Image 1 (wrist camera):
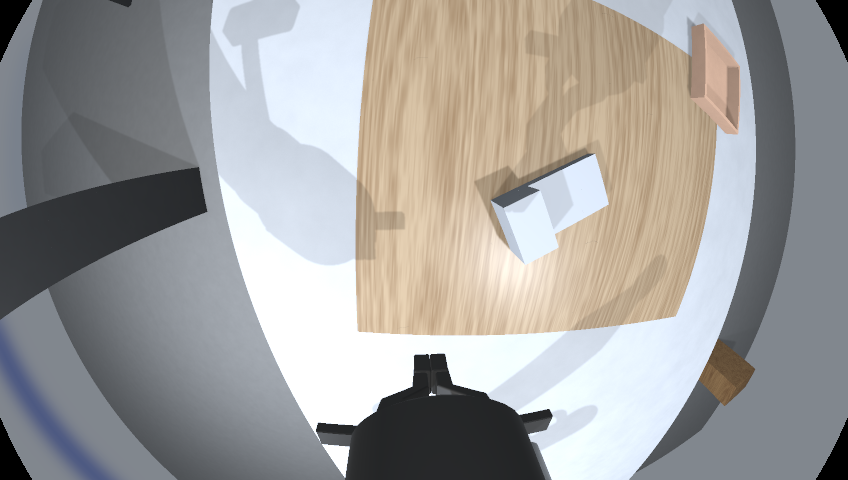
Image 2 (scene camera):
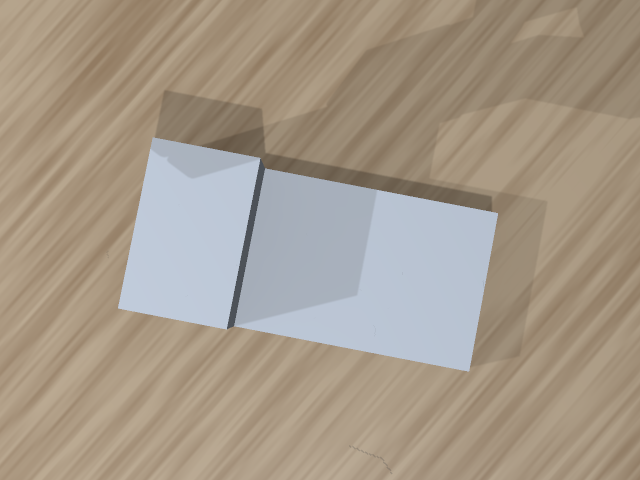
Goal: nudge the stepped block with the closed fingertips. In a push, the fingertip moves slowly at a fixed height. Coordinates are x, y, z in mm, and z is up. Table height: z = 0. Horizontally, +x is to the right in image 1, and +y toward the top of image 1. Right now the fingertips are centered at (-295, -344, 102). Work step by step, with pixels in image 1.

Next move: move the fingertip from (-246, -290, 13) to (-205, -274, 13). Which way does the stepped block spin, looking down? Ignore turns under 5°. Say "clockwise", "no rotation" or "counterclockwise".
Center of mass: (544, 210)
Path: (481, 237) to (529, 218)
Looking along the push, its line passes 1 mm right of the center of mass.
That leaves almost no lever to turn it.
Answer: no rotation
